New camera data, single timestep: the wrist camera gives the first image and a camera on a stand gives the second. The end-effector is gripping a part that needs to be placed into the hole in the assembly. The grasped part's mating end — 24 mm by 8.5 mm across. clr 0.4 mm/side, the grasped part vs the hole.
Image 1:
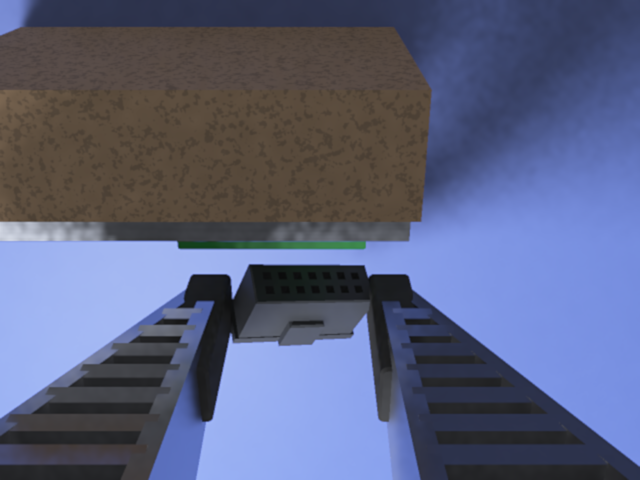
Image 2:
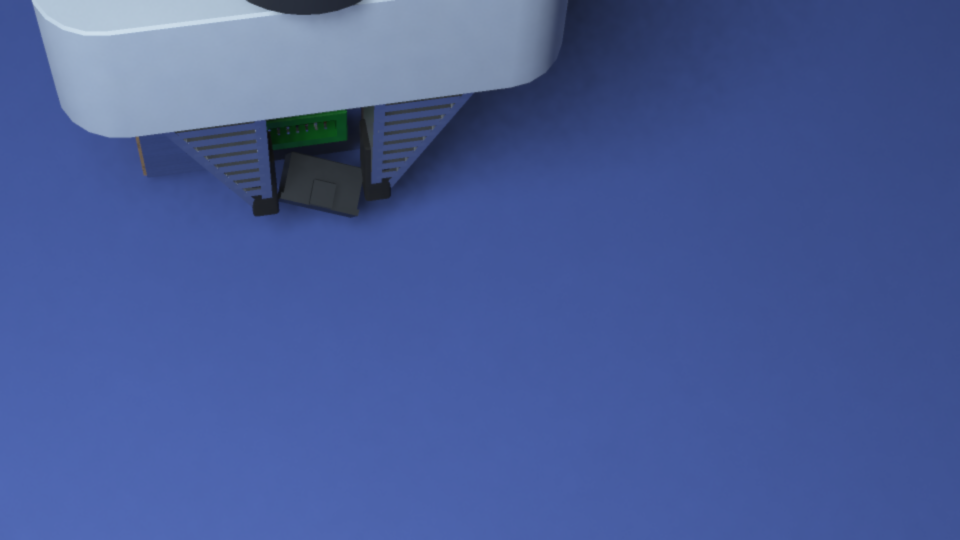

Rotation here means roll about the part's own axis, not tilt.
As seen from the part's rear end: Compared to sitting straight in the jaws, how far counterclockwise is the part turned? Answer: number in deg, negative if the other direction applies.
-13
